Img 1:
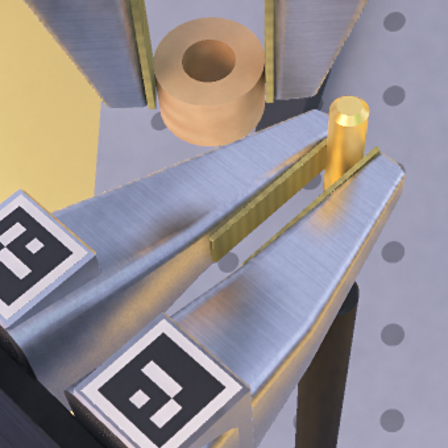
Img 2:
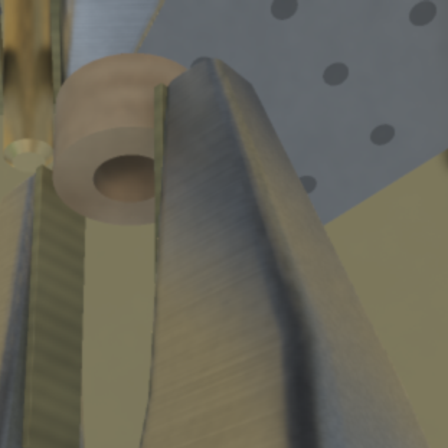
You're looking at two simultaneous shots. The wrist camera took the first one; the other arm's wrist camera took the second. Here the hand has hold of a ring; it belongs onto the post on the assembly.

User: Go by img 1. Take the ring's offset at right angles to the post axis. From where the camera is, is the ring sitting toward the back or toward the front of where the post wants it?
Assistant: front
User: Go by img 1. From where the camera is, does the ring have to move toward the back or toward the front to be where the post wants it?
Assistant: back
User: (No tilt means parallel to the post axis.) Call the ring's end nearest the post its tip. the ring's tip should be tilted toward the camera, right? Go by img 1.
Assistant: yes
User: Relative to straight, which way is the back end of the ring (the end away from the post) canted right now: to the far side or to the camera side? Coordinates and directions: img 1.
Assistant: Camera side
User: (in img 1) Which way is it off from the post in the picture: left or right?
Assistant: Left
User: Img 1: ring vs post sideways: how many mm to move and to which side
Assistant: 20 mm, right
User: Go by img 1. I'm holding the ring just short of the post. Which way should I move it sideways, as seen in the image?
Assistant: Right.
